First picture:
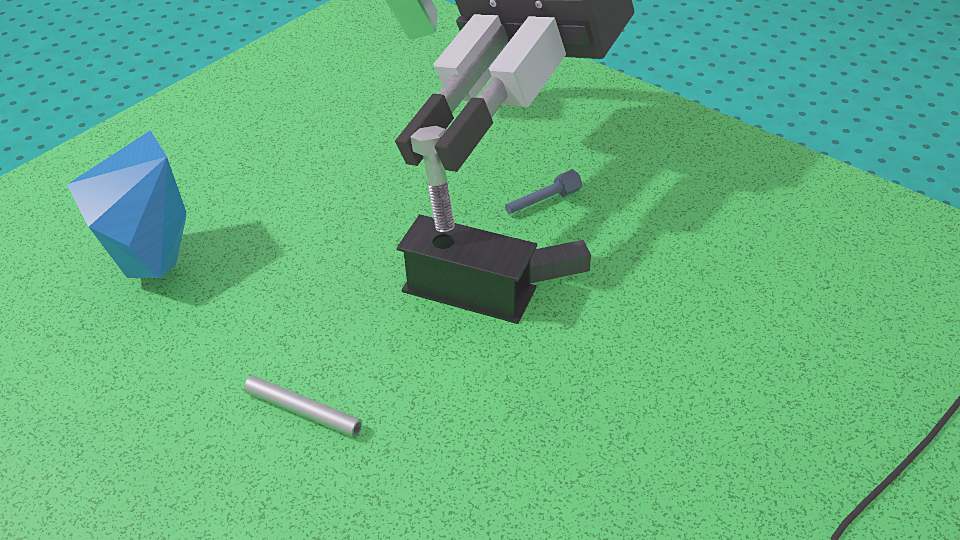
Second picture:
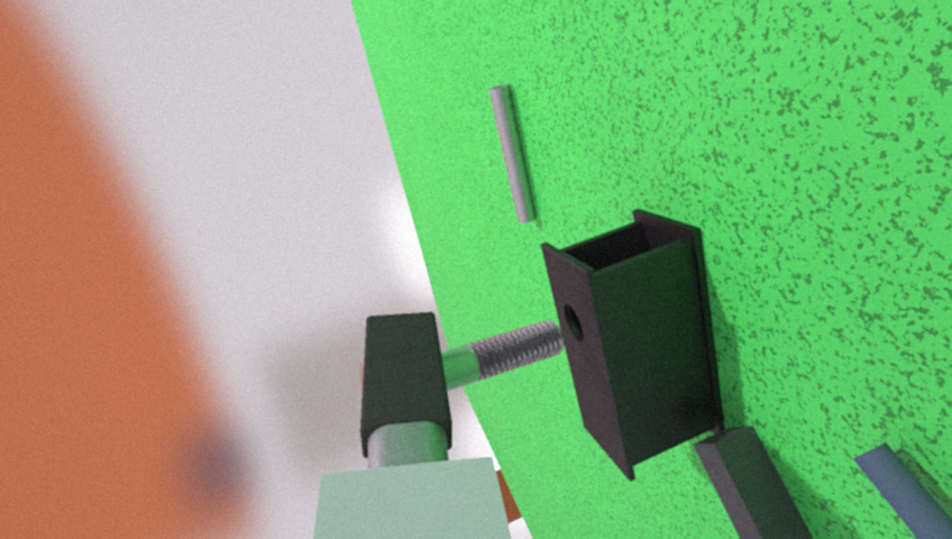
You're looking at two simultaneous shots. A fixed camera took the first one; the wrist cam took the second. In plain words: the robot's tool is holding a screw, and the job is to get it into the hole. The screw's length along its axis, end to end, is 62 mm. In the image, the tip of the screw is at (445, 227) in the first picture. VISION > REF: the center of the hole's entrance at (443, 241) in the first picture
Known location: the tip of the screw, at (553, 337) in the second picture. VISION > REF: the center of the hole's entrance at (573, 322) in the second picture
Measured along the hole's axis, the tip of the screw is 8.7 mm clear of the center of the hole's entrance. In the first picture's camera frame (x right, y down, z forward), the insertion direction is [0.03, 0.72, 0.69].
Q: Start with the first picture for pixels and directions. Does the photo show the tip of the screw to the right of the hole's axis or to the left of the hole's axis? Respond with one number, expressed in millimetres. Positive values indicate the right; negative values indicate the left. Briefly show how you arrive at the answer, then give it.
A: Tip at (445, 227), hole at (443, 241)
Gap along the axis ≈ 8.7 mm
Pushed straight in, it lands at (446, 238)
Its miss has a component of 2.8 px to the right
Scale that way ≈ 1.65 px/mm
Offset = 2.8 / 1.65 = 1.7 mm
Answer: +1.7
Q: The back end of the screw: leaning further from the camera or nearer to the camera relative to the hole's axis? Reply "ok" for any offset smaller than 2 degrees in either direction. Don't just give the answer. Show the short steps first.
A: If it were straight, the screw would be seen about 49° from end-on
It's seen about 64° from end-on
Its back end leans 64 - 49 = 15° further from the camera, so its tip points nearer to the camera
Answer: further
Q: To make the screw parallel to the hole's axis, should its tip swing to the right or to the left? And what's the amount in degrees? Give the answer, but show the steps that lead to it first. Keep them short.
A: Tip at (445, 227)
50 mm back along its center line: (432, 150)
If it were straight, that would be at (440, 161)
The difference has a component of 7.9 px to the left
At about 1.76 px/mm, that's 7.9 / 1.76 = 4.5 mm
Its back end leans asin(4.5 / 50) = 5° that way, so its tip points to the right
Answer: left, 5 degrees
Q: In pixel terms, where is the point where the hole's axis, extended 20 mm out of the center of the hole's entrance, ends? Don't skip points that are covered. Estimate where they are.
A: (441, 216)
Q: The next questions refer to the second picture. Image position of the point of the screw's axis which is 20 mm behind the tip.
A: (500, 353)
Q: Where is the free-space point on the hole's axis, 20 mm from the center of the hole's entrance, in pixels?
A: (518, 344)
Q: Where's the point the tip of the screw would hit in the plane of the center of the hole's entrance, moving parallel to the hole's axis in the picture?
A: (577, 327)
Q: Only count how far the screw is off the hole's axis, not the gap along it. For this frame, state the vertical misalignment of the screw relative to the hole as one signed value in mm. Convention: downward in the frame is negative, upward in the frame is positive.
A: -1.9 mm
